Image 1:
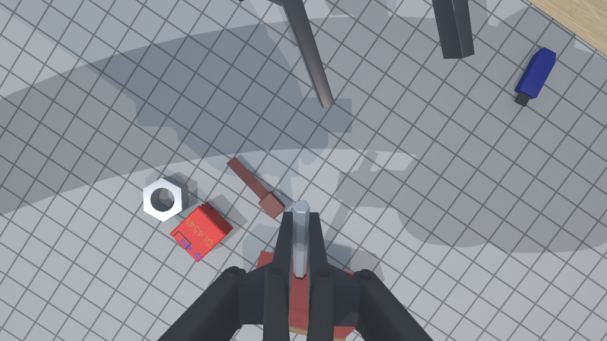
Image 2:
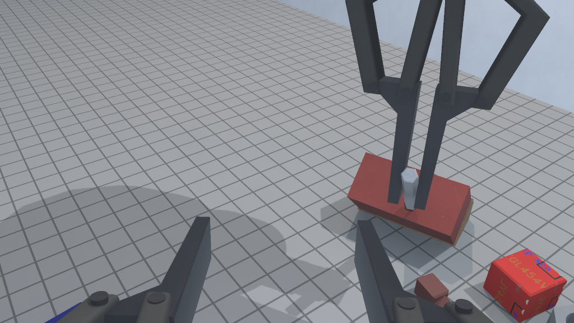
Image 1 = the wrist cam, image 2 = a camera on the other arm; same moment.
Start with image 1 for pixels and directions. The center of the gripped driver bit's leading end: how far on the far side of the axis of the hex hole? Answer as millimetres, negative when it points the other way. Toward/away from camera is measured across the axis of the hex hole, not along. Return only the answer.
-0.3

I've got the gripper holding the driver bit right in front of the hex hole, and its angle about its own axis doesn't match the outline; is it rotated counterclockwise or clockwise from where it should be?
It's rotated 10° counterclockwise from where it should be.
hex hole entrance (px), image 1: (300, 273)
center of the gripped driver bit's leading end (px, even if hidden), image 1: (299, 272)
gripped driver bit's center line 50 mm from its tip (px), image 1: (300, 232)
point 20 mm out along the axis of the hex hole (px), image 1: (305, 260)
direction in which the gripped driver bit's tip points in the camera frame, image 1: [-0.02, 0.63, 0.78]
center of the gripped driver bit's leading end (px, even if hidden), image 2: (411, 204)
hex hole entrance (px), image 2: (410, 205)
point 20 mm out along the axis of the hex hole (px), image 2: (405, 197)
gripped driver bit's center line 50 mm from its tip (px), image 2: (410, 186)
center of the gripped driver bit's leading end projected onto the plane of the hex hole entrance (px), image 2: (411, 205)
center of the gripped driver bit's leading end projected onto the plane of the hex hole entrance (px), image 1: (299, 273)
